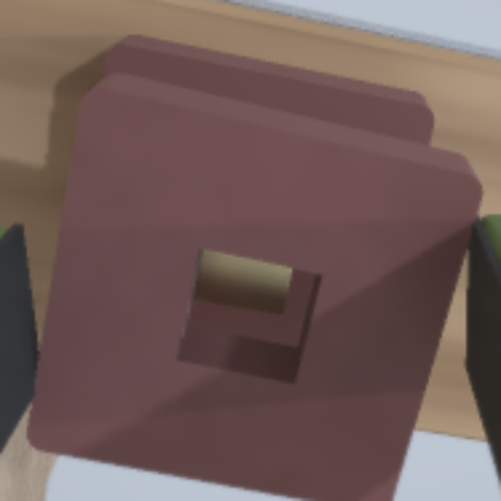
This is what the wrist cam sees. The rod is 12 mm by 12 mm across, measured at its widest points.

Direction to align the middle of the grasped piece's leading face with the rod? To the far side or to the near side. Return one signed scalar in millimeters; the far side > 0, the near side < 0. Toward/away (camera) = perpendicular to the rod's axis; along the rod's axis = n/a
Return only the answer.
-0.7
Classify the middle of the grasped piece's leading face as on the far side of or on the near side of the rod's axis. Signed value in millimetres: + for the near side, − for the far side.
-0.7
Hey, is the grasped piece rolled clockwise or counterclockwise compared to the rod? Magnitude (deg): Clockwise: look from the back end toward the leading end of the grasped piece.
2.1 degrees clockwise
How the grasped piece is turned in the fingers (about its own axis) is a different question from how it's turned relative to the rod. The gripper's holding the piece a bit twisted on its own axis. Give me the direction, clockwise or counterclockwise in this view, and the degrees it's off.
Clockwise, 14.8°
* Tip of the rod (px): (241, 259)
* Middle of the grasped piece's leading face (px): (254, 285)
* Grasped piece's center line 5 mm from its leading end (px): (251, 302)
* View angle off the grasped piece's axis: 21.8 degrees
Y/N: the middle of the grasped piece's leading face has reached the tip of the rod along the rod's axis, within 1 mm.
No
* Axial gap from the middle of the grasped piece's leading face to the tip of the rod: 5.3 mm
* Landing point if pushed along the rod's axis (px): (257, 268)
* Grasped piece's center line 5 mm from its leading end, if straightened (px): (251, 302)
